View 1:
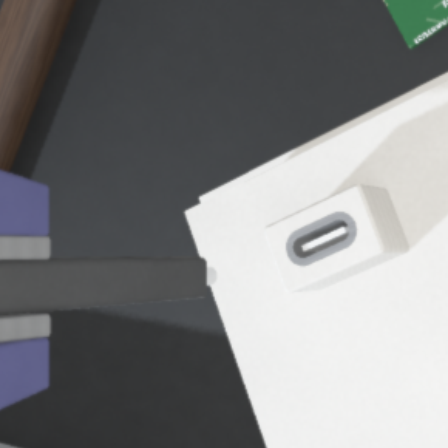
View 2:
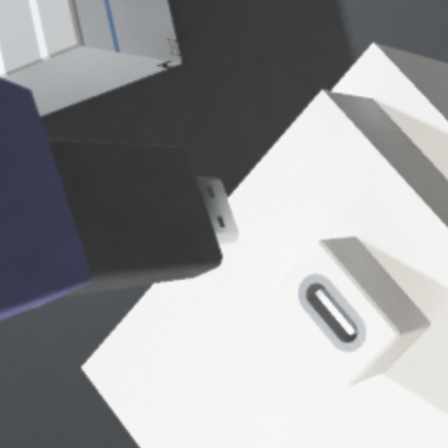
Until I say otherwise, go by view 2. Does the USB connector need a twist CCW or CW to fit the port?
It needs a 22.2° twist CCW.
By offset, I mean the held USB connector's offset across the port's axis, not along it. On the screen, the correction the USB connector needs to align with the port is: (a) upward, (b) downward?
(b) downward
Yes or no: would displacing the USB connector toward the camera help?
Yes
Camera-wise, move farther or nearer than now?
Nearer
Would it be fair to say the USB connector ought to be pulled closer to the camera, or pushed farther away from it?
pulled
